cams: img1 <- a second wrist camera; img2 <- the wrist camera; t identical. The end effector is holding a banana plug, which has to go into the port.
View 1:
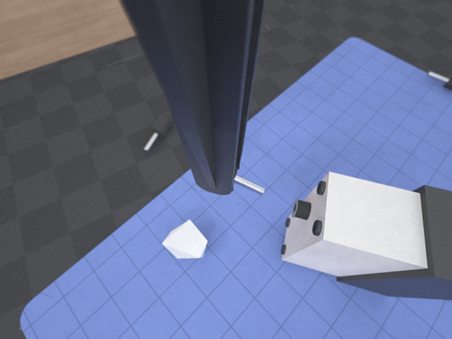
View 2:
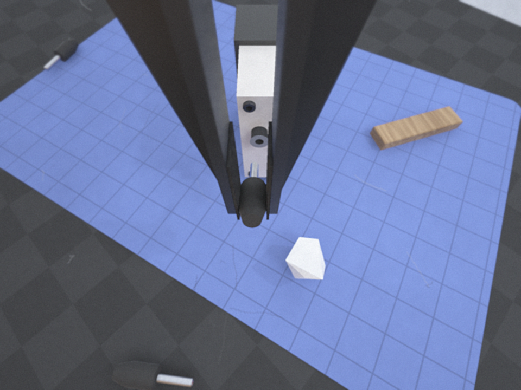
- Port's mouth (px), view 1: (295, 207)
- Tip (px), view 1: (263, 191)
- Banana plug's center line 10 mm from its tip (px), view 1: (246, 183)
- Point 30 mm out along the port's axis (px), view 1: (236, 192)
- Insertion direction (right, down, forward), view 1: [0.96, 0.24, -0.12]
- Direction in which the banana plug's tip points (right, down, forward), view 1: [0.87, 0.42, 0.26]
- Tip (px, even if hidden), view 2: (254, 164)
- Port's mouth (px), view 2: (259, 141)
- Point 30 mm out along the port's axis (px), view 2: (259, 193)
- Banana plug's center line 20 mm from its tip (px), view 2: (253, 190)
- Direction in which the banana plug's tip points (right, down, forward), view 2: [0.01, -0.62, 0.79]
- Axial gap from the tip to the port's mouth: 17.1 mm
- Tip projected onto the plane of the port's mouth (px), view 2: (255, 136)
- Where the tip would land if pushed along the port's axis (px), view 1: (298, 200)

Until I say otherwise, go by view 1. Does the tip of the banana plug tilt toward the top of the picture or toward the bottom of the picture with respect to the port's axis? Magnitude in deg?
Down, 10 degrees

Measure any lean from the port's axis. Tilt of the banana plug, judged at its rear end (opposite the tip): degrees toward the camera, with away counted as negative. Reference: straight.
23°

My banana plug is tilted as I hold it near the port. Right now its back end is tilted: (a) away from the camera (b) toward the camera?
b

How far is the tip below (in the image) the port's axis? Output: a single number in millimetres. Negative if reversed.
-3.7

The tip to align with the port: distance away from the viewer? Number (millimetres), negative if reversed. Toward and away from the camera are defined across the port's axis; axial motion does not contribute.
3.3
